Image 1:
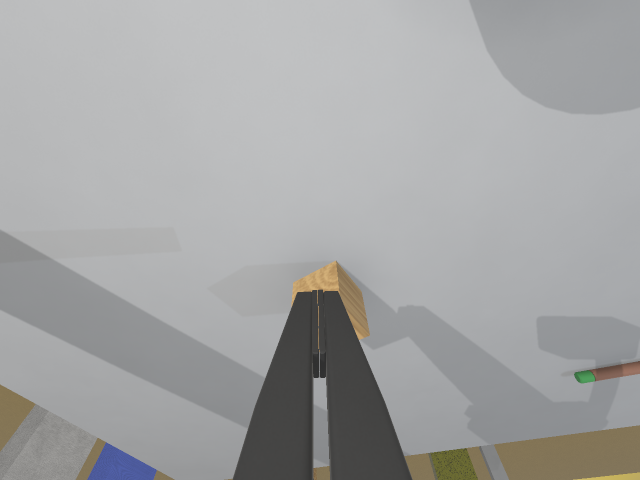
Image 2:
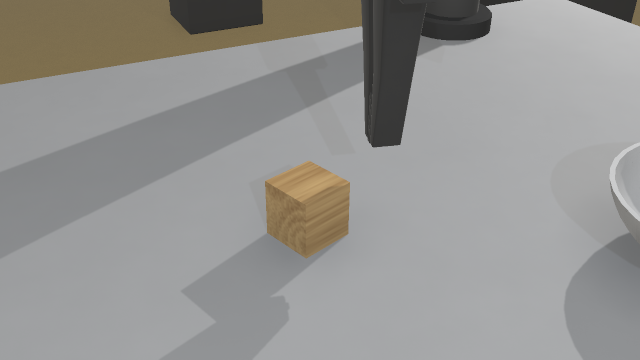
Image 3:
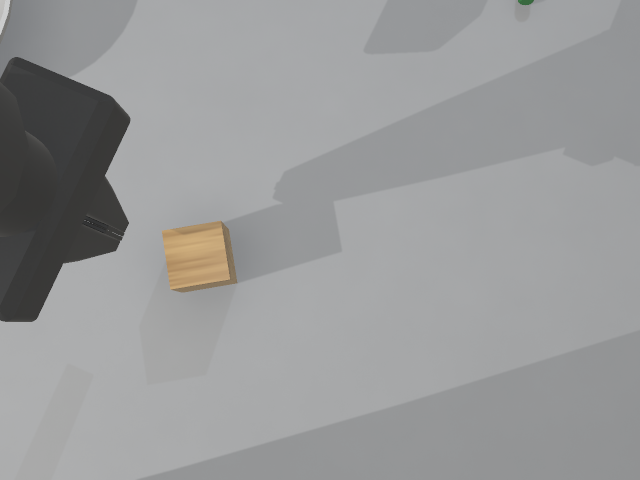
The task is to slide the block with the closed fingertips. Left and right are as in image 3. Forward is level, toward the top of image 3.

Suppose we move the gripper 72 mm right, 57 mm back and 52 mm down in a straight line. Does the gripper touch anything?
Yes
